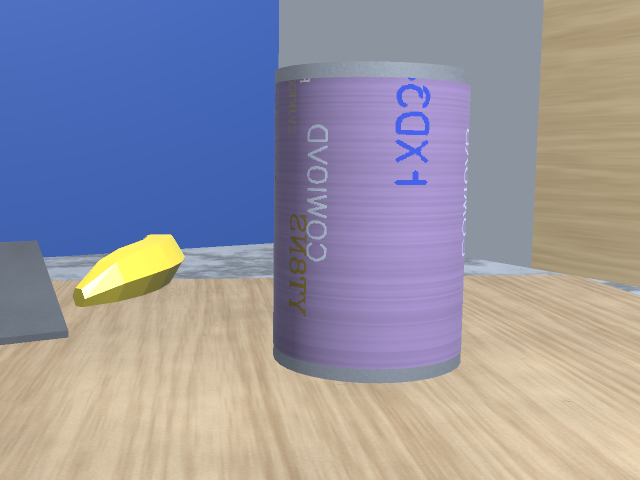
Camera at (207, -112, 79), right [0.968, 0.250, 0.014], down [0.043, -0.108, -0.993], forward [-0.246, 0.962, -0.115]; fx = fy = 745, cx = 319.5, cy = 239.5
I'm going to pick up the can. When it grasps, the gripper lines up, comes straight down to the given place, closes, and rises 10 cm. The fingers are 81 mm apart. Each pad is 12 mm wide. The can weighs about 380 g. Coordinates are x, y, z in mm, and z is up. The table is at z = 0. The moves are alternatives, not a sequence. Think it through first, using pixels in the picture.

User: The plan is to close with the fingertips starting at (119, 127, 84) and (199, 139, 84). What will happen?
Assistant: Open fingertips: (244, 138) and (488, 141)
Their height above the table: 84 mm
Way in: clear.
The fingers overlap it by 26 mm from their tips.
They meet a corner or a slope.
That's too steep for friction to hold.
Answer: It slips out as the fingers close.

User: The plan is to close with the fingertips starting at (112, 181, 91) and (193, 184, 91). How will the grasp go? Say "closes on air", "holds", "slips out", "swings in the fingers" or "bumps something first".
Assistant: Open fingertips: (273, 123) and (476, 124)
Their height above the table: 91 mm
Way in: clear.
The fingers overlap it by 19 mm from their tips.
Width at the pads: 73 mm
Once gripped, the pads press on it about 5° from head-on.
Weight: about 380 g
Center of mass: (369, 217), 9 mm horizontally from the middle of where it's gripped
The pads can hold that.
Answer: holds

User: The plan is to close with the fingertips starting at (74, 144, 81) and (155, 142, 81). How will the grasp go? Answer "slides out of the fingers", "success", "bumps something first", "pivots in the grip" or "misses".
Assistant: Open fingertips: (146, 147) and (358, 149)
Their height above the table: 81 mm
Way in: a finger hits the can at (367, 66).
Answer: bumps something first

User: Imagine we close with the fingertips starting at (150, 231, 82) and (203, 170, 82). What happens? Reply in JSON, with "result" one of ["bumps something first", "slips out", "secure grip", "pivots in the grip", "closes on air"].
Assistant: Open fingertips: (385, 147) and (502, 147)
Their height above the table: 82 mm
Way in: clear.
The fingers overlap it by 28 mm from their tips.
They meet a corner or a slope.
That's too steep for friction to hold.
Answer: {"result": "slips out"}

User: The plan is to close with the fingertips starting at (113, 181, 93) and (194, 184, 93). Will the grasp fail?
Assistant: Open fingertips: (276, 118) and (480, 119)
Their height above the table: 93 mm
Way in: clear.
The fingers overlap it by 17 mm from their tips.
Width at the pads: 73 mm
Once gripped, the pads press on it about 10° from head-on.
Weight: about 380 g
Center of mass: (369, 217), 9 mm horizontally from the middle of where it's gripped
The pads can hold that.
Answer: No

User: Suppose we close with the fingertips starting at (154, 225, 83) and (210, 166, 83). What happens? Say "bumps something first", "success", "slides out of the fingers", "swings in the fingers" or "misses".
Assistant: Open fingertips: (393, 146) and (522, 145)
Their height above the table: 83 mm
Way in: clear.
The fingers overlap it by 27 mm from their tips.
They meet a corner or a slope.
That's too steep for friction to hold.
Answer: slides out of the fingers

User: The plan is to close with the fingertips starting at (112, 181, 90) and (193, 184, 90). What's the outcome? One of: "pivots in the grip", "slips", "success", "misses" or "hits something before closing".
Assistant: Open fingertips: (274, 127) and (477, 128)
Their height above the table: 90 mm
Way in: clear.
The fingers overlap it by 20 mm from their tips.
Width at the pads: 73 mm
Once gripped, the pads press on it about 5° from head-on.
Weight: about 380 g
Center of mass: (369, 217), 9 mm horizontally from the middle of where it's gripped
The pads can hold that.
Answer: success
